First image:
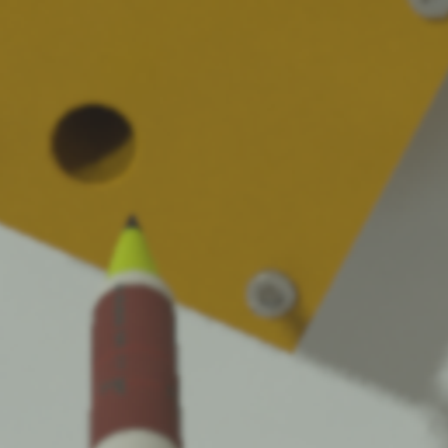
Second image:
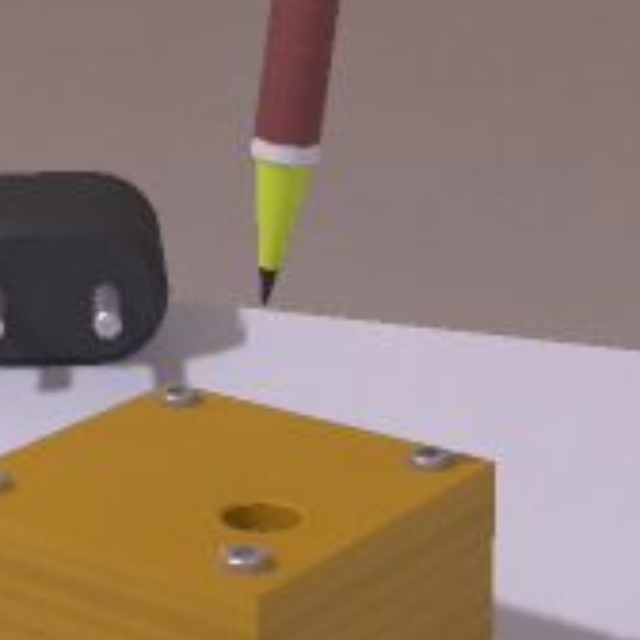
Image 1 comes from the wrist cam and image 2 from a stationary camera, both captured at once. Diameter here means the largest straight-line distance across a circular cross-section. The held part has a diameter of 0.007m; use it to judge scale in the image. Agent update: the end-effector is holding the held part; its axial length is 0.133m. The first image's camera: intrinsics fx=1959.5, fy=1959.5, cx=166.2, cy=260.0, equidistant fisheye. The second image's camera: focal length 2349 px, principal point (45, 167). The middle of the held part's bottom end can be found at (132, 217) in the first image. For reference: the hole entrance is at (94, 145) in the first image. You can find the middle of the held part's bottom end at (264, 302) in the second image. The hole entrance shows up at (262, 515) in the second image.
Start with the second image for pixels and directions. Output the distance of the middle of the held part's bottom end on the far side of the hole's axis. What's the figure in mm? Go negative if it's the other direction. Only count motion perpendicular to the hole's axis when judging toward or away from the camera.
+3.7

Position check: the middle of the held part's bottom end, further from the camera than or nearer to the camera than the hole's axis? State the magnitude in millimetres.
3.7 mm further

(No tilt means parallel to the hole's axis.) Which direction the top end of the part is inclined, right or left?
It is inclined to the right.

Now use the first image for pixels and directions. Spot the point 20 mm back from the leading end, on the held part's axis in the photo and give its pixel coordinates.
(134, 329)

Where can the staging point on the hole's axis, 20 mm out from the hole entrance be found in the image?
(91, 210)

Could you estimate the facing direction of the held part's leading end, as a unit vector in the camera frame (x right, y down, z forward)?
[-0.02, -0.48, 0.88]

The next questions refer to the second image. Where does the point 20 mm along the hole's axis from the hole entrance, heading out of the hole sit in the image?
(261, 338)

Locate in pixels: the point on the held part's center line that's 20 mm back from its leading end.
(288, 123)

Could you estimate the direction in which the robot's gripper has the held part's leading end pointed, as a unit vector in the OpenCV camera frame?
[-0.10, 0.96, 0.27]

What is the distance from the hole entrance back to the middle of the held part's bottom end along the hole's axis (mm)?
22.8

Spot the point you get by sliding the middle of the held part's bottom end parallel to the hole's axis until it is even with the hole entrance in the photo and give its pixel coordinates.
(265, 502)

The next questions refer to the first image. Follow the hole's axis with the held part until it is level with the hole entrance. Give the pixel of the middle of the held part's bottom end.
(131, 143)
